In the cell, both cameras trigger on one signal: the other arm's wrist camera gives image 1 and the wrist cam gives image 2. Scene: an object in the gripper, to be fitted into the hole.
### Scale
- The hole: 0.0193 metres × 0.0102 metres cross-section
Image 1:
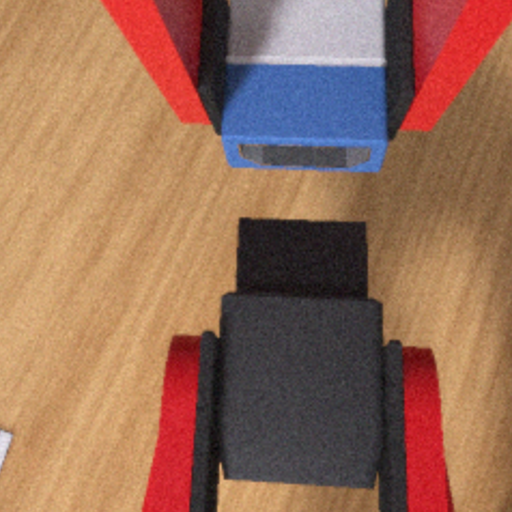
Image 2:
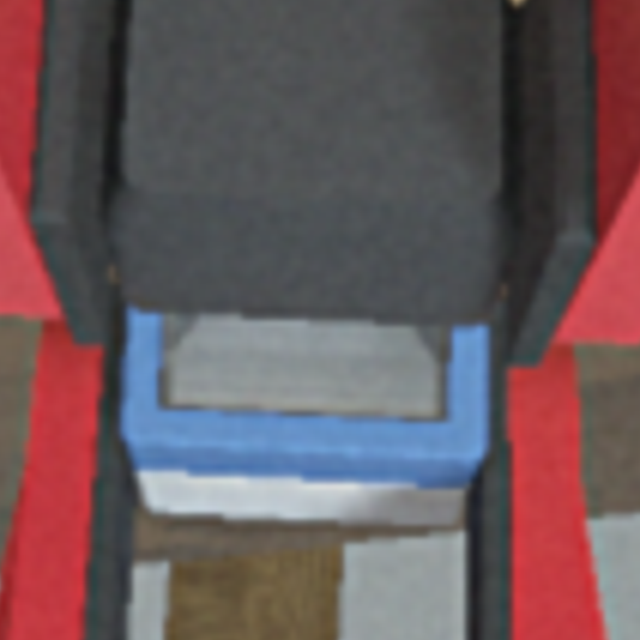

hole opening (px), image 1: (303, 156)
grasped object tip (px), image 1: (302, 226)
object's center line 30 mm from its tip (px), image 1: (299, 446)
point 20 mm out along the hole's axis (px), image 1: (301, 290)
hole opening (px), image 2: (305, 337)
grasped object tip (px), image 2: (309, 247)
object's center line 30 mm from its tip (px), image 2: (312, 104)
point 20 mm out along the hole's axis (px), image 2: (307, 263)
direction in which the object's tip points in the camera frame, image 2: [0.09, 0.36, 0.93]
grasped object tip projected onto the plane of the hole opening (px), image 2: (307, 285)
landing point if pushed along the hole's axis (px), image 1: (303, 163)

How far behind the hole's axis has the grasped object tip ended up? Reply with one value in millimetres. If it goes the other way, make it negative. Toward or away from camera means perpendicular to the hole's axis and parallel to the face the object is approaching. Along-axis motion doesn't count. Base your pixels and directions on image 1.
4

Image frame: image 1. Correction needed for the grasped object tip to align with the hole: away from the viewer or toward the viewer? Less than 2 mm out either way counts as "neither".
toward

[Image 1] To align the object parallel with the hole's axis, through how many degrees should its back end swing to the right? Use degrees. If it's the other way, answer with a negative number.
0
